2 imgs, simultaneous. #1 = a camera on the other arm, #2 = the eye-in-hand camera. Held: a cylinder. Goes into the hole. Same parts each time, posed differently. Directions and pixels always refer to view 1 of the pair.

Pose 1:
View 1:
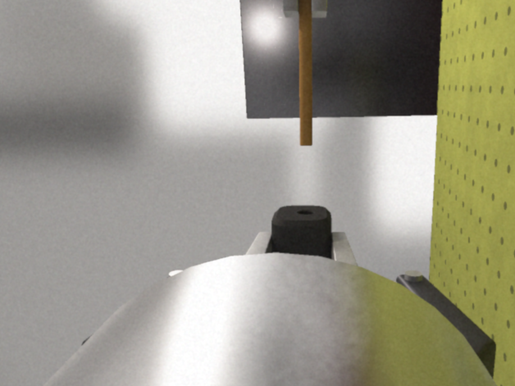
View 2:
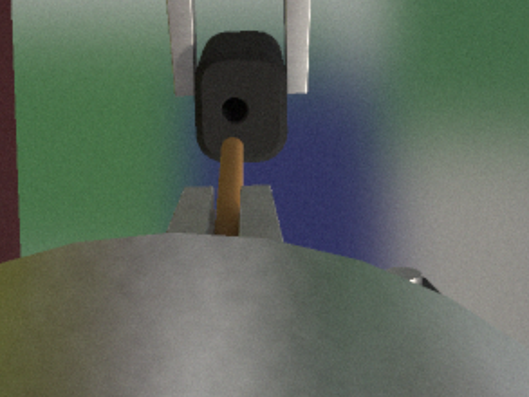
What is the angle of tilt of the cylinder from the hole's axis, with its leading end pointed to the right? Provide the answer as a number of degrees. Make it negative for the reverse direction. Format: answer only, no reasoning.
0.0

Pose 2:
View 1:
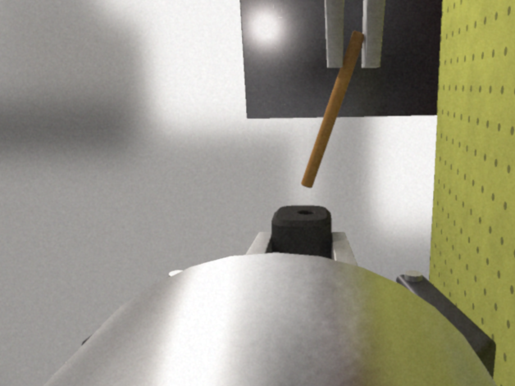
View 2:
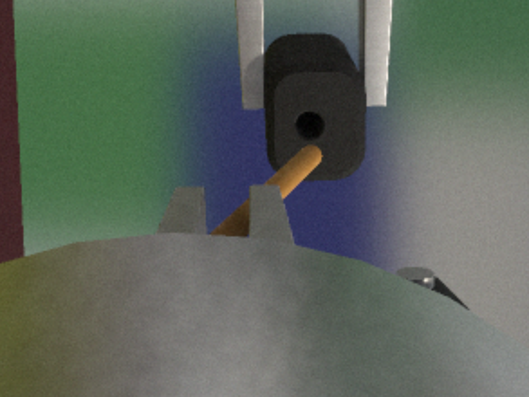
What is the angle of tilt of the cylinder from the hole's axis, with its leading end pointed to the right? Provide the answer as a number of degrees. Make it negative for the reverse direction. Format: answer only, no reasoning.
-19.1

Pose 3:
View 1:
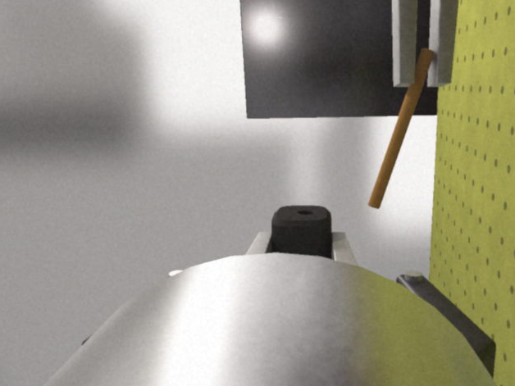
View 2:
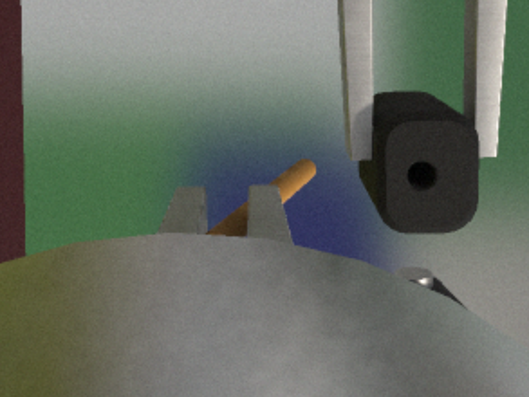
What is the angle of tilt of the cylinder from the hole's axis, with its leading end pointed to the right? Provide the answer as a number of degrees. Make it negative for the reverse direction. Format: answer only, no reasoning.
-17.5

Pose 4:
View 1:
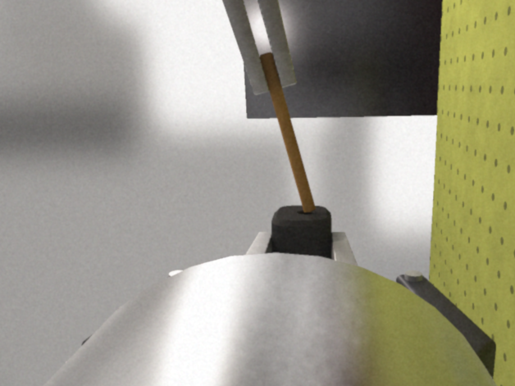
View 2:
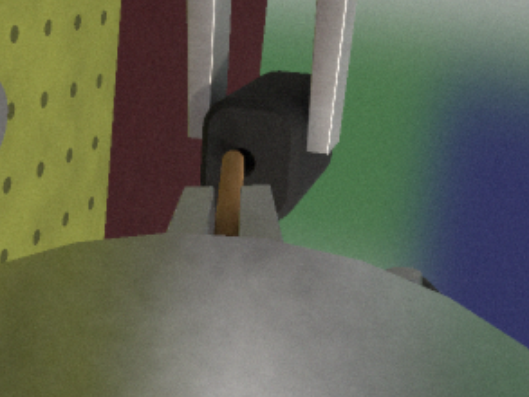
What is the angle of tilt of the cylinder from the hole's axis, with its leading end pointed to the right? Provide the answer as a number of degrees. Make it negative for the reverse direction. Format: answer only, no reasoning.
15.2

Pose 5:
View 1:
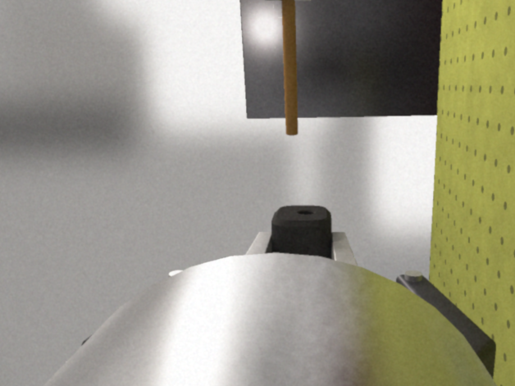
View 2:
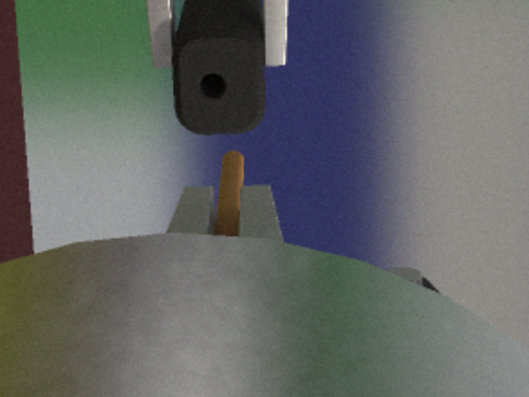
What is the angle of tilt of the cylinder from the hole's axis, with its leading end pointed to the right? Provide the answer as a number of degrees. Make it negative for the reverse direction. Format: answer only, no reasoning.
0.7

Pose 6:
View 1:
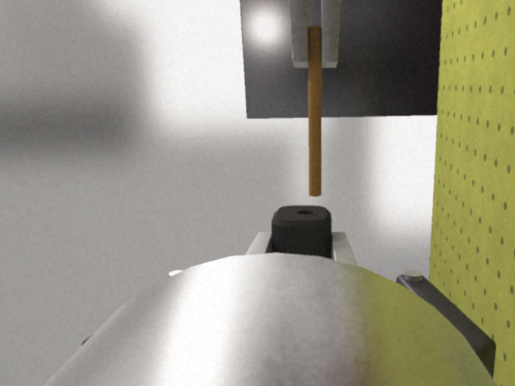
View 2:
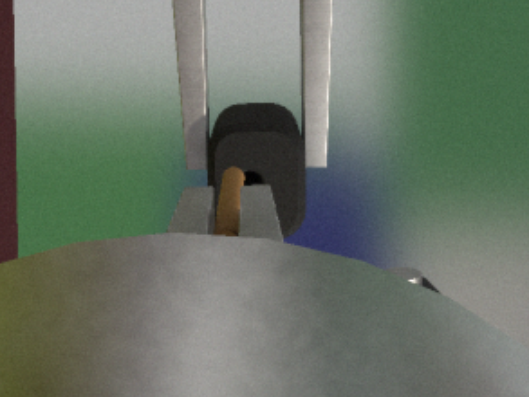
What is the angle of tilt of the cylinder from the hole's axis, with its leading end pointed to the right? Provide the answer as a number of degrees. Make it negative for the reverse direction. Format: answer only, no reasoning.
0.0
